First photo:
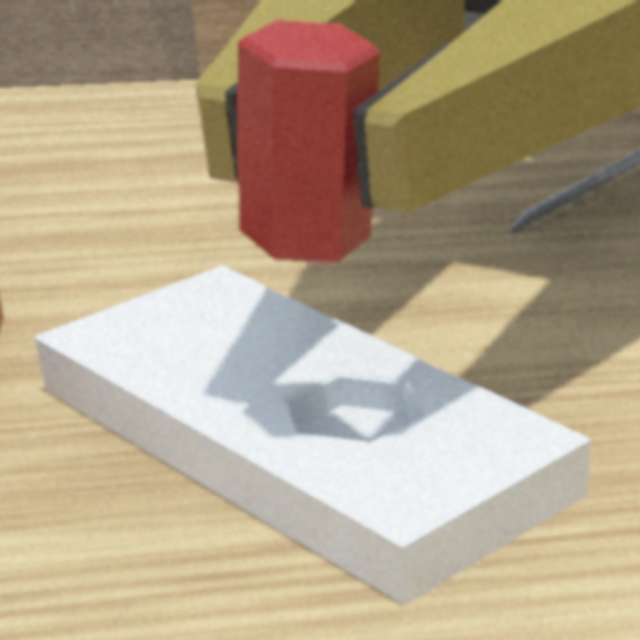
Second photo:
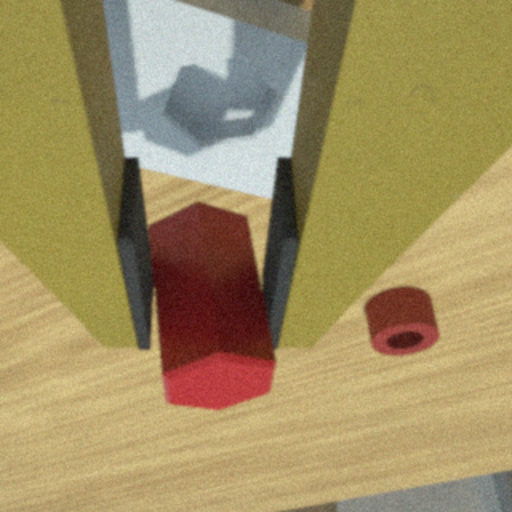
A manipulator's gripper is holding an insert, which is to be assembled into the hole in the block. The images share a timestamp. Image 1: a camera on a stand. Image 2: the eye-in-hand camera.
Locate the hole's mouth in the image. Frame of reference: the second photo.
[219, 104]
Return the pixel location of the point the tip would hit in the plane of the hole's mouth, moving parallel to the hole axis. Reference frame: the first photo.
[319, 410]
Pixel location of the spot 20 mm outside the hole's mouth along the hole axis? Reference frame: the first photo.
[347, 303]
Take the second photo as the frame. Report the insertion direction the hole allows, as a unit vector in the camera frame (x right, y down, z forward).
[-0.01, -0.83, 0.55]
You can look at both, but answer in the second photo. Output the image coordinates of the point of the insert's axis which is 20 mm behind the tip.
[210, 321]
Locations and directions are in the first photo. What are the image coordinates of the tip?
[305, 238]
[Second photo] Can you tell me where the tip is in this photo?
[197, 234]
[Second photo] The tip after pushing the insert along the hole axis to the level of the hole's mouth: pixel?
[197, 119]
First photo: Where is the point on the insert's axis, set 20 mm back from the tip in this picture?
[307, 122]
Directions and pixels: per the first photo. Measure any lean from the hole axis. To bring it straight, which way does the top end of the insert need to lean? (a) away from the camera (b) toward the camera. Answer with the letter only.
a
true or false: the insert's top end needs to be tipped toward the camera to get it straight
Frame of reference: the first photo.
false
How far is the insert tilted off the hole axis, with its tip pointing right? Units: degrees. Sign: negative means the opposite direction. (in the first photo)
-5
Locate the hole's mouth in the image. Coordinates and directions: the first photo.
[354, 405]
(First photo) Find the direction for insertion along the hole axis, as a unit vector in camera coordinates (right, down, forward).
[-0.02, 0.81, 0.58]
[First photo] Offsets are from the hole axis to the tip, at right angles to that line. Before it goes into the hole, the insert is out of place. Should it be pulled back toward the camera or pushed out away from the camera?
Pushed out
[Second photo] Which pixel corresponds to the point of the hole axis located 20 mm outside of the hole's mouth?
[222, 172]
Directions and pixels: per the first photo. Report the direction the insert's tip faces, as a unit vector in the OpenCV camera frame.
[-0.12, 0.79, 0.60]
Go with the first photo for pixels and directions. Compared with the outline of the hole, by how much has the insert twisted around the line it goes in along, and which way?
Anticlockwise, 20°.
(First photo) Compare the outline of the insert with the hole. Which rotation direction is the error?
Counterclockwise
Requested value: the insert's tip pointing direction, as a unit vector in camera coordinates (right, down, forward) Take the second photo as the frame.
[-0.12, -0.83, 0.55]
